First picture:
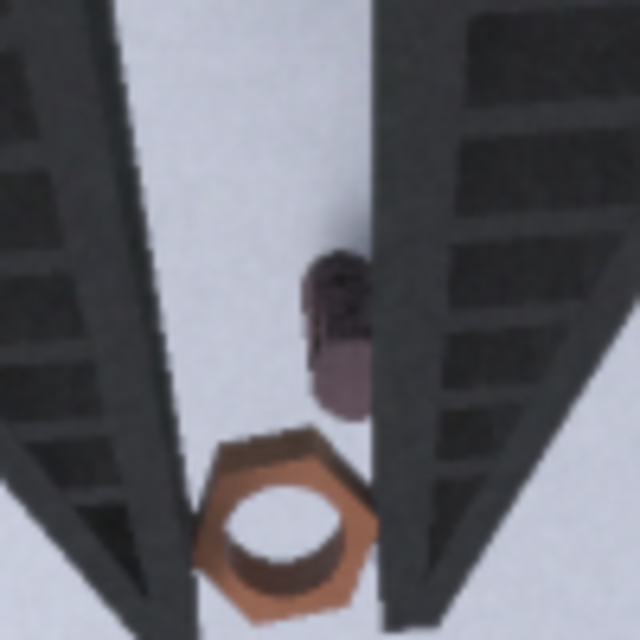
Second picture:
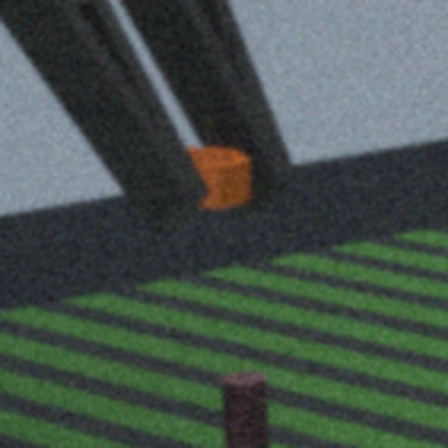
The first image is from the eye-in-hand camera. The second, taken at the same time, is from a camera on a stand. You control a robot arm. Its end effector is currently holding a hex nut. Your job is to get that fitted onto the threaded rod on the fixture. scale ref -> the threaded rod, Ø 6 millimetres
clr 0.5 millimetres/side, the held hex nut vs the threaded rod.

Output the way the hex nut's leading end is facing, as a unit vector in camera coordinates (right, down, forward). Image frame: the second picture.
[-0.04, 0.95, 0.31]
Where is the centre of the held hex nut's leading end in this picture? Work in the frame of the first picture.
x=282, y=505
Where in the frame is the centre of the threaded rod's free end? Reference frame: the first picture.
x=354, y=381
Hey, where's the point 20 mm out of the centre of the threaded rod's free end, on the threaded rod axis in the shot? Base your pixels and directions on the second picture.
x=236, y=215
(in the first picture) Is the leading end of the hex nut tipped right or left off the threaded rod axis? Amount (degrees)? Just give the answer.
0°
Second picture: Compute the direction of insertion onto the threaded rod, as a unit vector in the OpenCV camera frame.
[0.02, 0.96, 0.26]
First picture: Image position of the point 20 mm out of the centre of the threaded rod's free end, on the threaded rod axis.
x=369, y=480
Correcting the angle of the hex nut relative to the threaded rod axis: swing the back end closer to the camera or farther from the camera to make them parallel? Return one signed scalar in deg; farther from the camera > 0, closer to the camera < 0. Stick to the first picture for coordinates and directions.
-5
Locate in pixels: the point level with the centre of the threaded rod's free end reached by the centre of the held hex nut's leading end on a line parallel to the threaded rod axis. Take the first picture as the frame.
x=274, y=389
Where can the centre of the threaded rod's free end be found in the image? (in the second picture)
x=243, y=376
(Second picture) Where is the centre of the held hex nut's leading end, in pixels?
x=202, y=198
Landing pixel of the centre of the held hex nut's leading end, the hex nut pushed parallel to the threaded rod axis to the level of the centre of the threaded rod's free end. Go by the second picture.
x=212, y=384
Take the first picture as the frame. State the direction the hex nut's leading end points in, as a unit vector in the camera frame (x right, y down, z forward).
[-0.04, -0.35, 0.93]
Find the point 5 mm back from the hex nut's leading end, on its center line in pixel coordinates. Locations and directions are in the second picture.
x=203, y=158
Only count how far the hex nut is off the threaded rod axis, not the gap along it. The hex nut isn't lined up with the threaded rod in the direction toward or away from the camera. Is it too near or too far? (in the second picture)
Too near
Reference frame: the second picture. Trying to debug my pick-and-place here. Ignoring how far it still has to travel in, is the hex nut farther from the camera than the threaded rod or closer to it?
Closer
